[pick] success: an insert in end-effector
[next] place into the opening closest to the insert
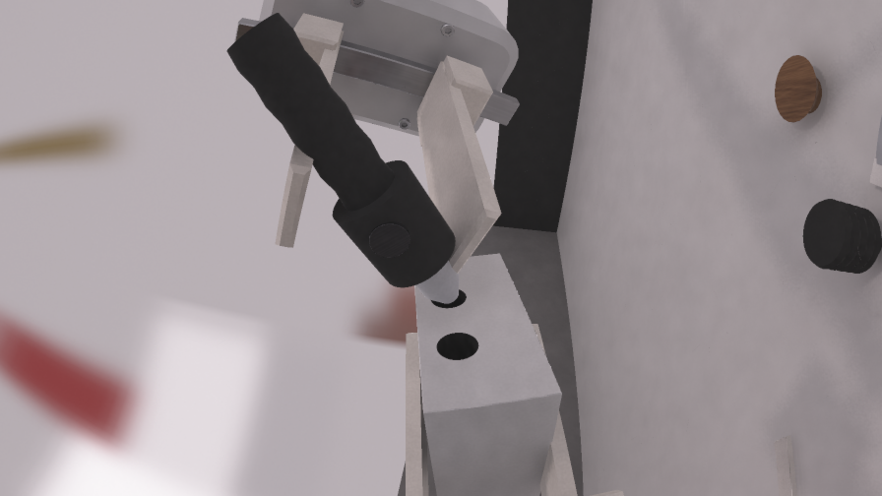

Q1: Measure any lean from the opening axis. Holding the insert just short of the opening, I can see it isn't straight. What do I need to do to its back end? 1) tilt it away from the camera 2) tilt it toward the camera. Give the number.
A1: 1

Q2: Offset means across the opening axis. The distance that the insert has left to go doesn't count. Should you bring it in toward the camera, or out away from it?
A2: In toward the camera

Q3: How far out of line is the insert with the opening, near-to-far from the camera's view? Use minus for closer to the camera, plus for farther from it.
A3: +6 mm

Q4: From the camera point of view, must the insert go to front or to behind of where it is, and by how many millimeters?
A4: To front, 6 mm

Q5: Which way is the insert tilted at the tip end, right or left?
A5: Right

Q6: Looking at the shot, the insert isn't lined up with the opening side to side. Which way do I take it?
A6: Right

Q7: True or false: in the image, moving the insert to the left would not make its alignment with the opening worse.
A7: False
